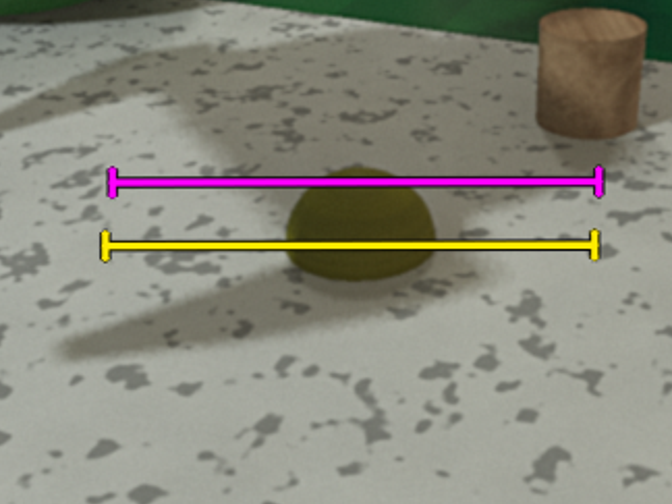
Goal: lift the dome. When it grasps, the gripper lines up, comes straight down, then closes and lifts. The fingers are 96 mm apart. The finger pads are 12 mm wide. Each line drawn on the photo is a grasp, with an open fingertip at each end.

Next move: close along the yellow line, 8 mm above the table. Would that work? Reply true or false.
false
